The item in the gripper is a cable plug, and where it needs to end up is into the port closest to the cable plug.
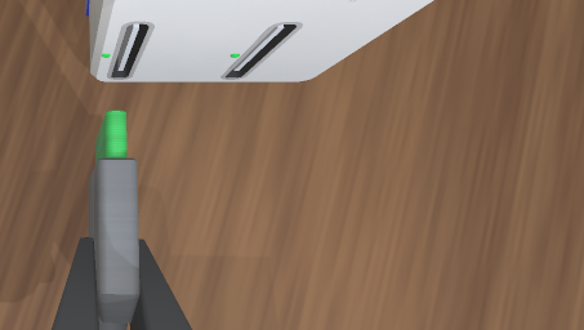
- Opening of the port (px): (127, 54)
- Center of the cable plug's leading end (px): (108, 128)
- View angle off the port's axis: 69 degrees
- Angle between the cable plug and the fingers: 42 degrees
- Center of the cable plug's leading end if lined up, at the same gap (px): (129, 127)
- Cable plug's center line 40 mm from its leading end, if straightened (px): (112, 304)
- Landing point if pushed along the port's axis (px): (107, 57)

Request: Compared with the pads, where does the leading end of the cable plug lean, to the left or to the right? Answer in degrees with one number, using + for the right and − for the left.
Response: -1

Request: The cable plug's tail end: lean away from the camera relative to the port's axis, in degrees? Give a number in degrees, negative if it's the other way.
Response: 0
